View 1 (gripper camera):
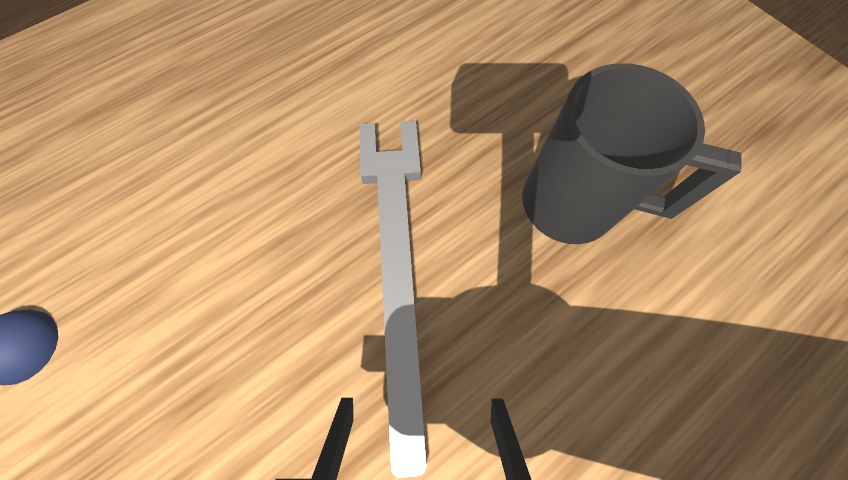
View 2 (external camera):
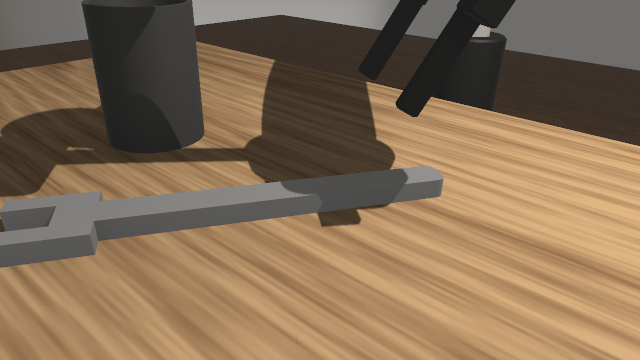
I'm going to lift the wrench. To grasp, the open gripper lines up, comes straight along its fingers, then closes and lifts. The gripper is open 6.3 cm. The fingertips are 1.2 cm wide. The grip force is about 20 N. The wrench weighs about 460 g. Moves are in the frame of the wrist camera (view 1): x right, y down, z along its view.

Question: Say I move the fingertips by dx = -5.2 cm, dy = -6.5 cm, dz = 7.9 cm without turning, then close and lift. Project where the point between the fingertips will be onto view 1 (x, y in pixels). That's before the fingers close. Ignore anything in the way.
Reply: (344, 257)

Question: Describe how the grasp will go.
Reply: A finger hits the wrench on the way in.

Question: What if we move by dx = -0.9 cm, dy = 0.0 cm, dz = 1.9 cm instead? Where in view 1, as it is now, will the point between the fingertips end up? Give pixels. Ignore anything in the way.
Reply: (405, 391)

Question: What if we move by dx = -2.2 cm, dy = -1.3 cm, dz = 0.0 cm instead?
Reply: (374, 380)

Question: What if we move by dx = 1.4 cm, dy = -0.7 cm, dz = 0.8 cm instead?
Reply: (450, 385)

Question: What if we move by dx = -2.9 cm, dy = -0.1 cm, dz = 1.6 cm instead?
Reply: (364, 392)
